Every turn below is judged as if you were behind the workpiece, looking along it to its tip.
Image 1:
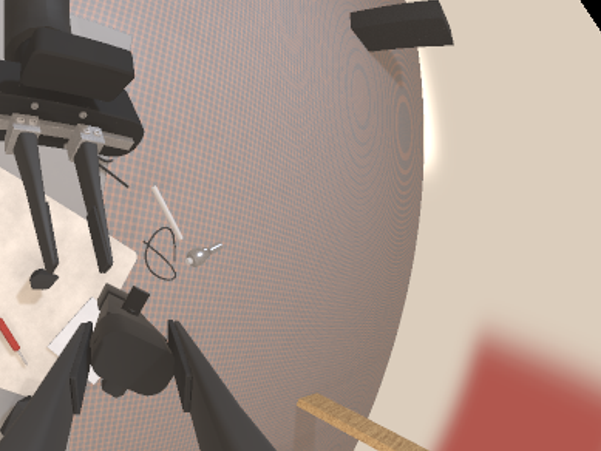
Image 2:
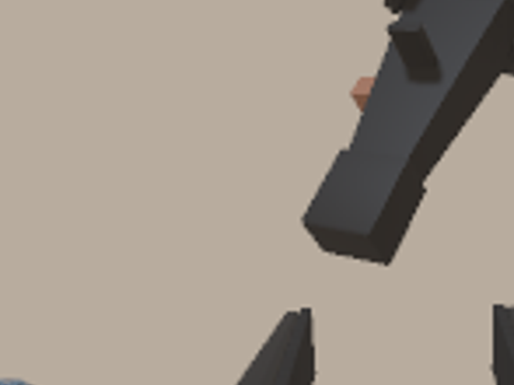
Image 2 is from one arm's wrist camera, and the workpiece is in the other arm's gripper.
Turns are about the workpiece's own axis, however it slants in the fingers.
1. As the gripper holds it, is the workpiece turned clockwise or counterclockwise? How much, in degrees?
30.0 degrees clockwise

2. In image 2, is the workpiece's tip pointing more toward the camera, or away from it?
Toward
